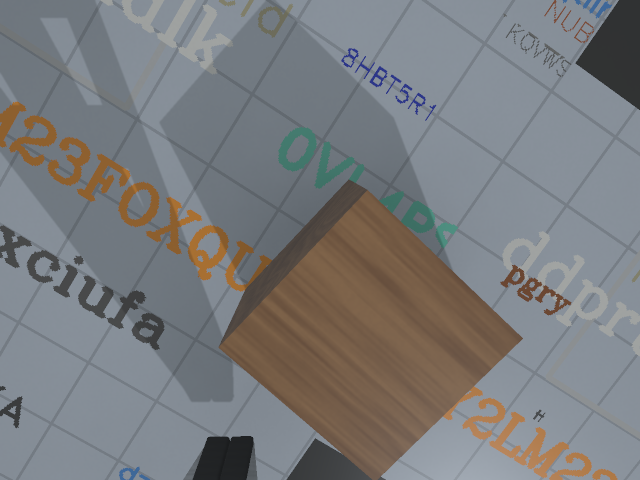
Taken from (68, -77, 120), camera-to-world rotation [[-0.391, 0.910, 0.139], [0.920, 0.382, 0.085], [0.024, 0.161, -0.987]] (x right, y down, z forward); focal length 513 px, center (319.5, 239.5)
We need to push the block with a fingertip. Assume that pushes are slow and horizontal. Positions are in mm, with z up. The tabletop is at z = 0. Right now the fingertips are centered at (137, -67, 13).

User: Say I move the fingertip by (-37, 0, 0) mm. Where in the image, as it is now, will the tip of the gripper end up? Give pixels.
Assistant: (294, 313)

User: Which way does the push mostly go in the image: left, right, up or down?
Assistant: up

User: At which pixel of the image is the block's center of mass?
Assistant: (360, 309)

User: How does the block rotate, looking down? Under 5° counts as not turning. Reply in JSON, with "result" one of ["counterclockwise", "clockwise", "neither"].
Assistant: {"result": "clockwise"}
